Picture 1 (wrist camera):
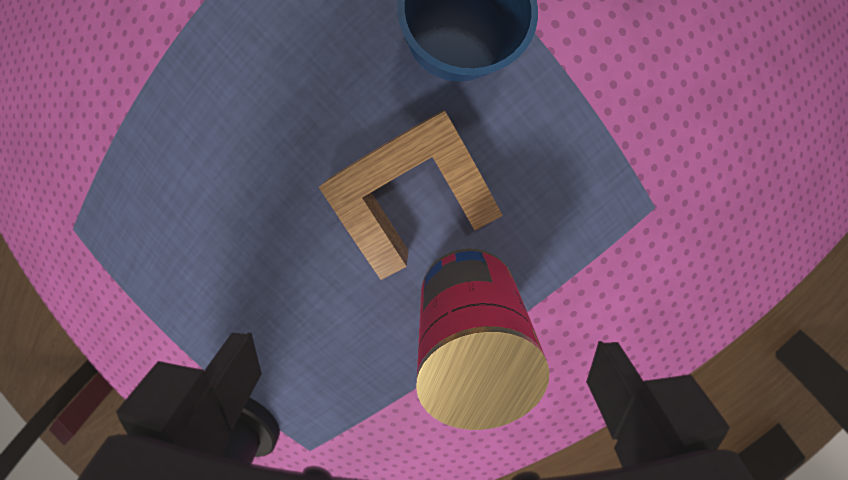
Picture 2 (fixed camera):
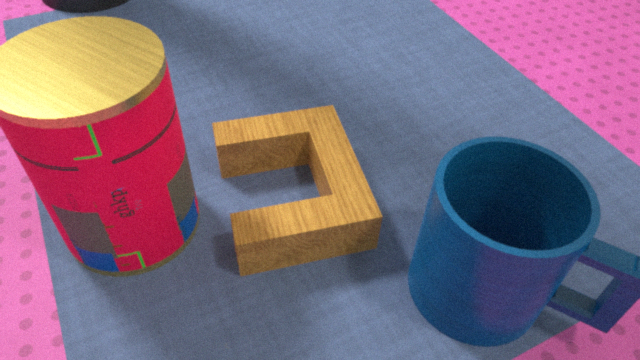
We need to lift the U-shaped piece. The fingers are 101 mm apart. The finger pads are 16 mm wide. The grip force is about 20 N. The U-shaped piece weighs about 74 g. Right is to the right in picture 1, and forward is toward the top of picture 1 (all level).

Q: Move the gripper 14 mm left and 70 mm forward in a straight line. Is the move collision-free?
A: Yes.
